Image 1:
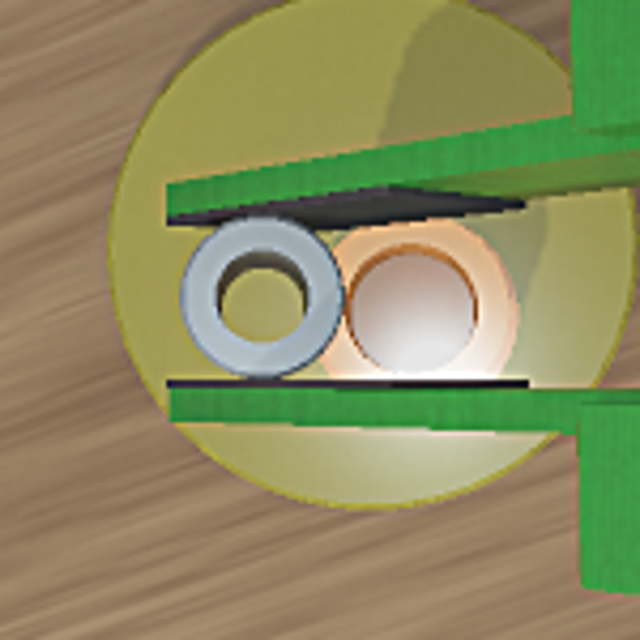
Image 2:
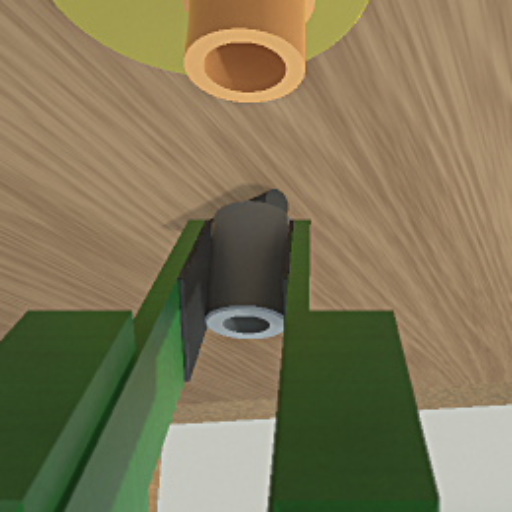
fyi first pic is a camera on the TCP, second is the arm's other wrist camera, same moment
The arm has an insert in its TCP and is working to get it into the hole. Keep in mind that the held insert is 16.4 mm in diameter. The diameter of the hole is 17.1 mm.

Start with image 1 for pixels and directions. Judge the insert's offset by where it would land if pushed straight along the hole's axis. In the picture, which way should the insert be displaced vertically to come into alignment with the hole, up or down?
Up

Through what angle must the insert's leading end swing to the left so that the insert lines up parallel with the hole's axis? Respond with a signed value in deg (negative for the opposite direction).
-6

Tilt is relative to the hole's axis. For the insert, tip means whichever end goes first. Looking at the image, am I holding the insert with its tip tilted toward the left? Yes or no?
Yes
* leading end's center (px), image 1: (262, 309)
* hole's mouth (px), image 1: (410, 308)
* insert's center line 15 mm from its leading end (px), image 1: (262, 301)
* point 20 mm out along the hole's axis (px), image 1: (408, 301)
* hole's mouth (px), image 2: (245, 68)
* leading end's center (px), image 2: (252, 221)
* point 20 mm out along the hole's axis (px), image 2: (241, 152)
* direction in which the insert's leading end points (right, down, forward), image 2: [0.01, -0.87, 0.49]
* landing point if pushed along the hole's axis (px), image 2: (256, 111)
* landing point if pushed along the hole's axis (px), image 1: (285, 318)
